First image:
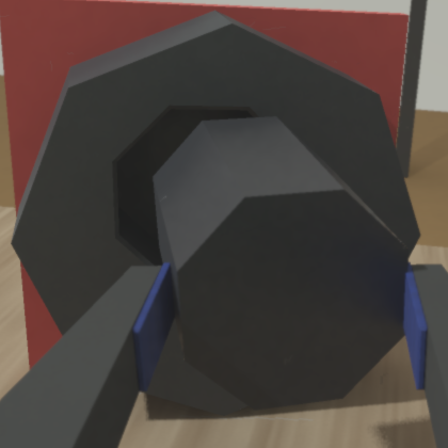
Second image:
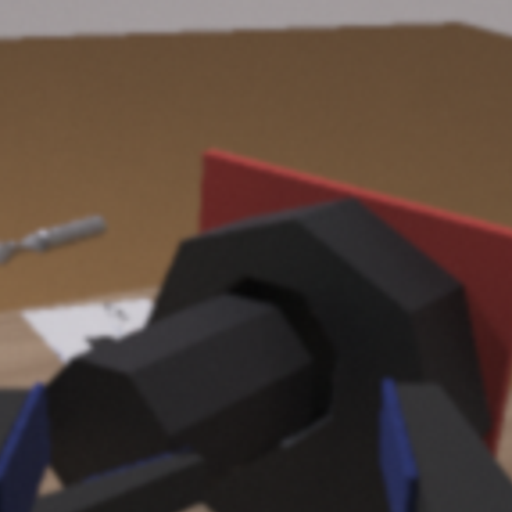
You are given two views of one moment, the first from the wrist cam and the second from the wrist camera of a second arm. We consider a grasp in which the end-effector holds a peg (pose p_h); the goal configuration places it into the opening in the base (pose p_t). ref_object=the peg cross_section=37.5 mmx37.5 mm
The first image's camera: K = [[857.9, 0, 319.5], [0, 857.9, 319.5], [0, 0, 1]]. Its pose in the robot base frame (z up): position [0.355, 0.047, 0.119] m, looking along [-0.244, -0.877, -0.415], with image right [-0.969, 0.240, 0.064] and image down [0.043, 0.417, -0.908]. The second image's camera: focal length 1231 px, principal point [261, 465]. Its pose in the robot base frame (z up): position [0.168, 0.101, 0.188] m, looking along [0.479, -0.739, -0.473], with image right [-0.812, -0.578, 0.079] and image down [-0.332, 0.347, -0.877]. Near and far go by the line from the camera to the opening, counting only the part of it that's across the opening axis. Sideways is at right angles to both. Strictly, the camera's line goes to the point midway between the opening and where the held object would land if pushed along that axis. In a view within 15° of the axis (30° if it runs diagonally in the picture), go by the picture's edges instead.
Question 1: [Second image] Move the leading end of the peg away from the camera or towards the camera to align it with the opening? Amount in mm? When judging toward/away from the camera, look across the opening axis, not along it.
Away, 7 mm
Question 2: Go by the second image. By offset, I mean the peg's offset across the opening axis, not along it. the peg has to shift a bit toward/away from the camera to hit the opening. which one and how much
away, 7 mm
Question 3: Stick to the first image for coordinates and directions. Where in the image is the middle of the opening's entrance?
[208, 199]
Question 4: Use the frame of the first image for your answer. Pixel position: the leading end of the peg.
[243, 205]
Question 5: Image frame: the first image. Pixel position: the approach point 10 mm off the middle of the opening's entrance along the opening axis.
[214, 212]
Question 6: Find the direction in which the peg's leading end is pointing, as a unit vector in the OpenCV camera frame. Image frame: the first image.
[-0.24, -0.42, 0.88]
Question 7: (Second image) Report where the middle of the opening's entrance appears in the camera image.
[265, 361]
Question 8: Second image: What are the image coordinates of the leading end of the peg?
[248, 373]
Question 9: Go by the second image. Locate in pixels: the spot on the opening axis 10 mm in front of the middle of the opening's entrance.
[243, 372]
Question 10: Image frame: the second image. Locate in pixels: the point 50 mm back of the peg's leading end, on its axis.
[114, 440]
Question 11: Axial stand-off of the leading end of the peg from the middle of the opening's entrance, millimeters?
16 mm
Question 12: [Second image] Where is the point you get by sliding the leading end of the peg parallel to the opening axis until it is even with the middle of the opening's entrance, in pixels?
[284, 355]
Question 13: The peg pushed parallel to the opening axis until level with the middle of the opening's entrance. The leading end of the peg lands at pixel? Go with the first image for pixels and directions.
[232, 184]
